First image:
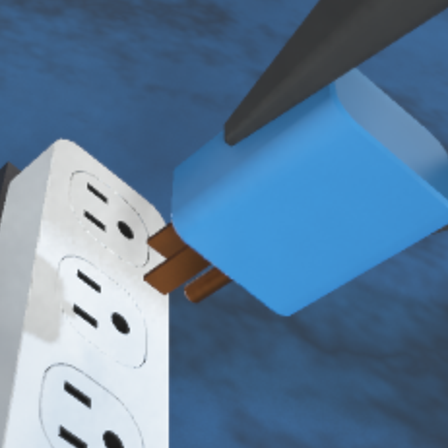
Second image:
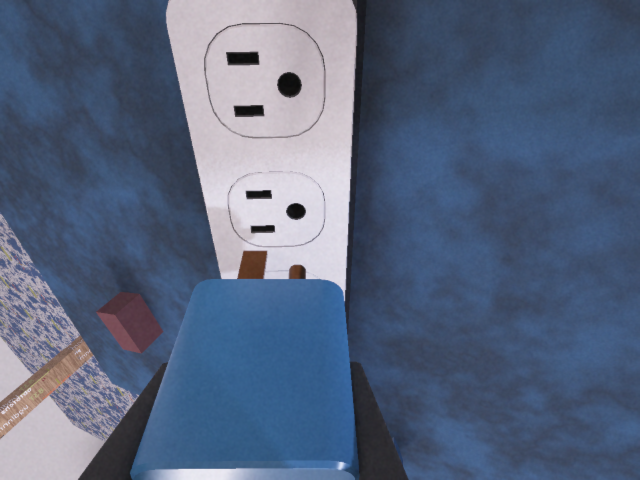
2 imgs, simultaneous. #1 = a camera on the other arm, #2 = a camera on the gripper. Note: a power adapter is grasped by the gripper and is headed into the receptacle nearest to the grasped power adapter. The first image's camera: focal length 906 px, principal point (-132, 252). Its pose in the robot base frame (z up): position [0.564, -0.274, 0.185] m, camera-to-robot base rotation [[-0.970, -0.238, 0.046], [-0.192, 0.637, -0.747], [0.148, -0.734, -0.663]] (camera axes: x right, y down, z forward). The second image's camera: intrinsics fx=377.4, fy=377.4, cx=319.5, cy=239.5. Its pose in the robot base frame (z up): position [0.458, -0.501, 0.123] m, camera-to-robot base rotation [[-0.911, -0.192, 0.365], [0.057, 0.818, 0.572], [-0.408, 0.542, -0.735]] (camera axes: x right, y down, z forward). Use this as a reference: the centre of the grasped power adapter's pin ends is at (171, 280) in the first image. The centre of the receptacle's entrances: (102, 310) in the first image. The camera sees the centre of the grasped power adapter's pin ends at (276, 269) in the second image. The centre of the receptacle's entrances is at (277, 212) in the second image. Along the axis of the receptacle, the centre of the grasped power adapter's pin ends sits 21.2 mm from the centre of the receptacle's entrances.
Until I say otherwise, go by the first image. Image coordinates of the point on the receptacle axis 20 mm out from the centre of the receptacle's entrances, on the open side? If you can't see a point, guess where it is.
(165, 267)

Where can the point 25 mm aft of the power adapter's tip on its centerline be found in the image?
(262, 218)

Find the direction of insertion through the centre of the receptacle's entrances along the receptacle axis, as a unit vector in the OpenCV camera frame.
[-0.56, 0.54, 0.63]

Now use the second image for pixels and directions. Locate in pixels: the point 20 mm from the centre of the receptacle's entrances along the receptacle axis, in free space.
(273, 251)

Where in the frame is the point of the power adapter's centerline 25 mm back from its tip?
(267, 344)

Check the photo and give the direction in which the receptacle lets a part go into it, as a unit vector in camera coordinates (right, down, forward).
[-0.04, -0.59, 0.81]

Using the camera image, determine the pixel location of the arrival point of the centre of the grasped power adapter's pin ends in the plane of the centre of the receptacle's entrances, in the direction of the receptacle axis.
(279, 226)

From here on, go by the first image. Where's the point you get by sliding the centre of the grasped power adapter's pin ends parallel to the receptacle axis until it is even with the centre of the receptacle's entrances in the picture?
(102, 326)

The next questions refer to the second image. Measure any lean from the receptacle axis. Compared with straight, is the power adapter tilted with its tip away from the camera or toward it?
It's tilted with its tip toward the camera.

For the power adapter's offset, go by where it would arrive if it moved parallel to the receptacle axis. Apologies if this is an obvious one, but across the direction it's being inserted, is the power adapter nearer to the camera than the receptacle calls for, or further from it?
further

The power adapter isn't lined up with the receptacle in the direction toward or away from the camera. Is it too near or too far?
Too far

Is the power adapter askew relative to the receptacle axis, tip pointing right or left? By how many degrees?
Right, 1°

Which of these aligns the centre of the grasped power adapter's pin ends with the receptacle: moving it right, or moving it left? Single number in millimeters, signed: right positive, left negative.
-1.2
